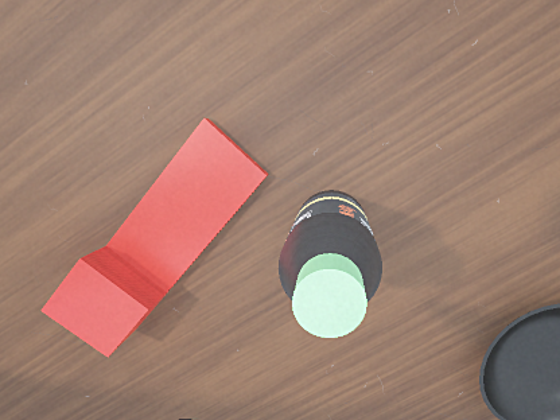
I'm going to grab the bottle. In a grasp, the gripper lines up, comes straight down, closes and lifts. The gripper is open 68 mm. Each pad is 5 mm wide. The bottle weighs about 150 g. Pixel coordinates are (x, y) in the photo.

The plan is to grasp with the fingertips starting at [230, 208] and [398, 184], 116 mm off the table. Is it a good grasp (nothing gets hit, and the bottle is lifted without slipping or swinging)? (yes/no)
no
